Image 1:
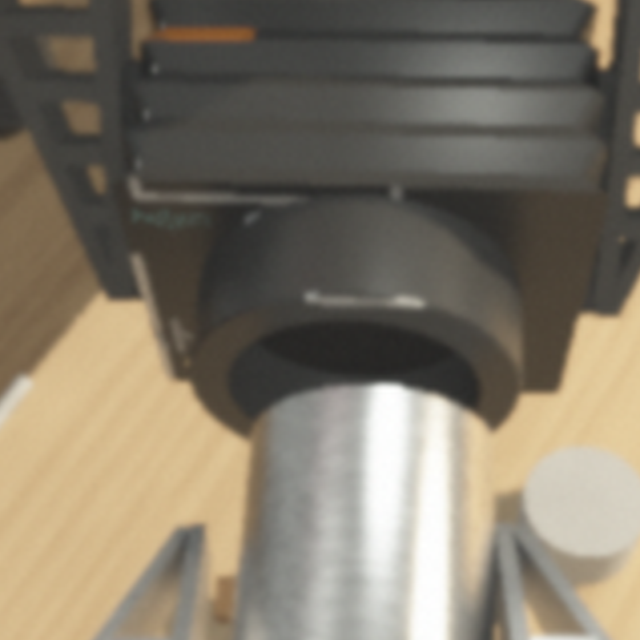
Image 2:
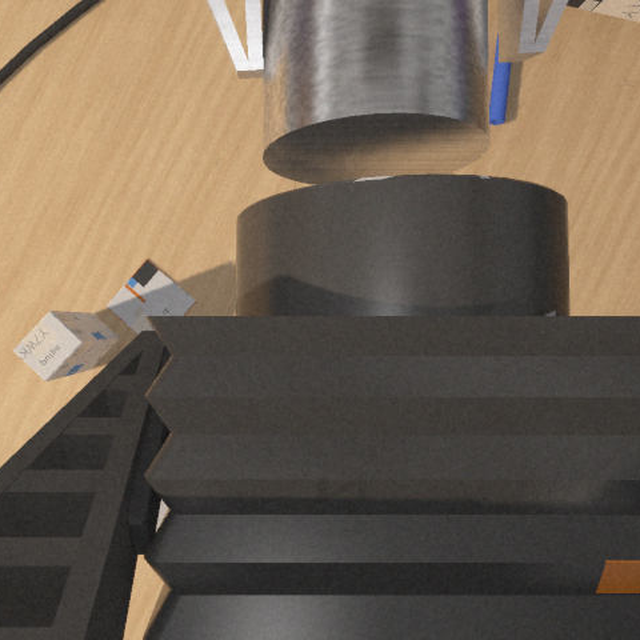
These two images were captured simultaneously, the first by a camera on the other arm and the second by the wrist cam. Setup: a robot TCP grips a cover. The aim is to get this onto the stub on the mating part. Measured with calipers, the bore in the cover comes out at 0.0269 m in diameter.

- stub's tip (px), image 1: (371, 449)
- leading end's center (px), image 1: (353, 391)
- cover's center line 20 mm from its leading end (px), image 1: (362, 240)
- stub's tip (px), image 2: (371, 157)
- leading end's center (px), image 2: (390, 219)
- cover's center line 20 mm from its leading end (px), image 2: (392, 395)
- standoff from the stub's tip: 7 mm
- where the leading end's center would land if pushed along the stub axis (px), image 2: (390, 158)
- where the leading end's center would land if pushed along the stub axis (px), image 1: (349, 450)

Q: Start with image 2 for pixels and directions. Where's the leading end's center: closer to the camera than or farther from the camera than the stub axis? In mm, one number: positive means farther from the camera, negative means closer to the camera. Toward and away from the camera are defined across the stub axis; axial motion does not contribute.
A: 1

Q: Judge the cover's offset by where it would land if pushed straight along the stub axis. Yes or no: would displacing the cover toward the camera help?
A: Yes

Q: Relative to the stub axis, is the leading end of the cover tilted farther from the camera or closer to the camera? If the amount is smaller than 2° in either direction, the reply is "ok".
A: ok

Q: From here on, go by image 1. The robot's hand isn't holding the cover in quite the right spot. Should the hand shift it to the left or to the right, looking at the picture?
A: It should shift it to the right.

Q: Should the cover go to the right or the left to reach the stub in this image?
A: The right
